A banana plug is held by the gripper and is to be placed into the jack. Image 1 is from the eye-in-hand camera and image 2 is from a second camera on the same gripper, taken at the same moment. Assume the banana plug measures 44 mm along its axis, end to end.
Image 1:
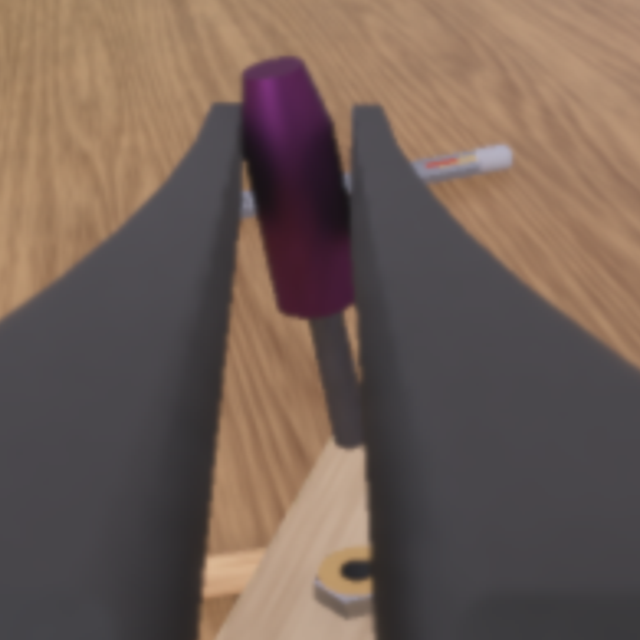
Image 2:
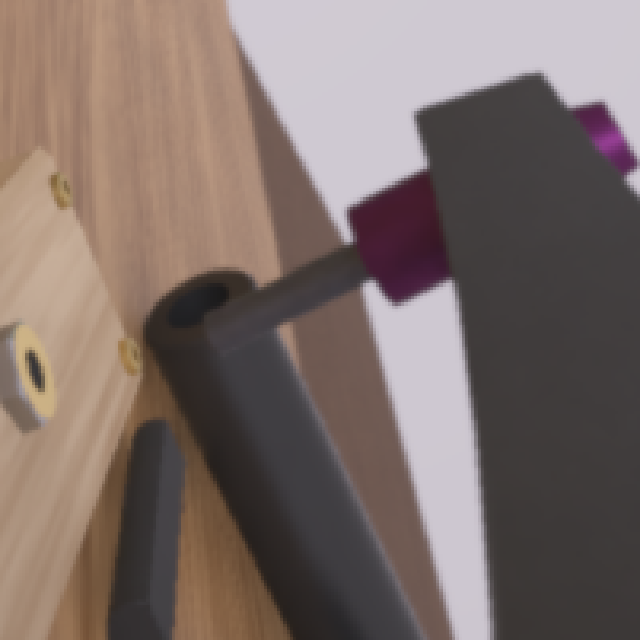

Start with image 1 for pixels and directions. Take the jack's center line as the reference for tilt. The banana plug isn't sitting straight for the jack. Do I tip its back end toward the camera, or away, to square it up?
Away
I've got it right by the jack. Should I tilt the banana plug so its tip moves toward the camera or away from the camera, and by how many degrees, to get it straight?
Tip toward the camera, 2.0°
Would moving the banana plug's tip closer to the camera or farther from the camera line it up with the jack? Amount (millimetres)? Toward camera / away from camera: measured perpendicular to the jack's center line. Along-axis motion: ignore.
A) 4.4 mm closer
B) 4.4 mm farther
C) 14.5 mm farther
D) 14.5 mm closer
B
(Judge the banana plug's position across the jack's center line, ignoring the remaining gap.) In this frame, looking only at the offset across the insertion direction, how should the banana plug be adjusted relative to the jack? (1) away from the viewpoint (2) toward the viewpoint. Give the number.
1
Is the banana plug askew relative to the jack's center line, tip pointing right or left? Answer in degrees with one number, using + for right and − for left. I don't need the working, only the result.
7.6
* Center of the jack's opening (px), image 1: (358, 570)
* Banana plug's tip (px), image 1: (352, 442)
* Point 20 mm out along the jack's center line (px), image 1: (348, 413)
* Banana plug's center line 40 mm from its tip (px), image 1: (280, 102)
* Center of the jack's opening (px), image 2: (35, 370)
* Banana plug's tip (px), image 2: (209, 336)
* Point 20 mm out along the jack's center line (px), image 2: (216, 301)
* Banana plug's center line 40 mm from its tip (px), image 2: (584, 151)
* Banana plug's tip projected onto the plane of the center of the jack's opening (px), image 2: (32, 403)
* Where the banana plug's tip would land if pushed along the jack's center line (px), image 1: (361, 594)
